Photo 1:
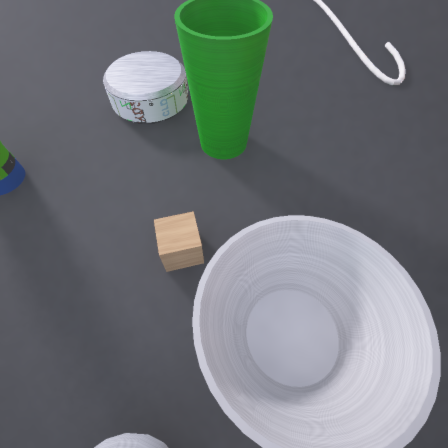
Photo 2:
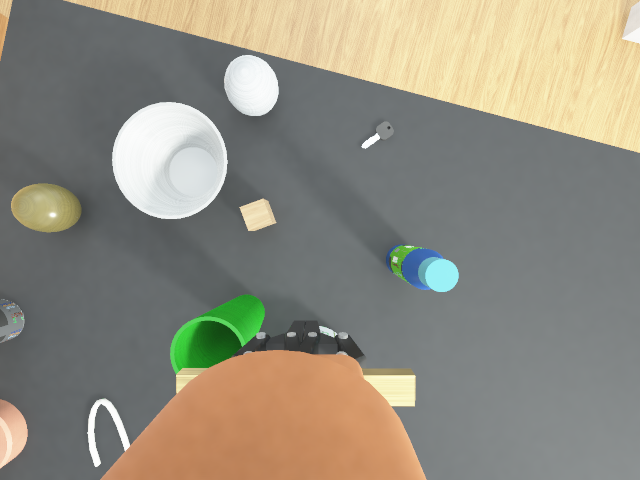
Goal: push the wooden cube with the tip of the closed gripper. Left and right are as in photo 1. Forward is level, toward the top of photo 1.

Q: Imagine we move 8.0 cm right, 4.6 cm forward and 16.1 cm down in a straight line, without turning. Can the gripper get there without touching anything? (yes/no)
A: no
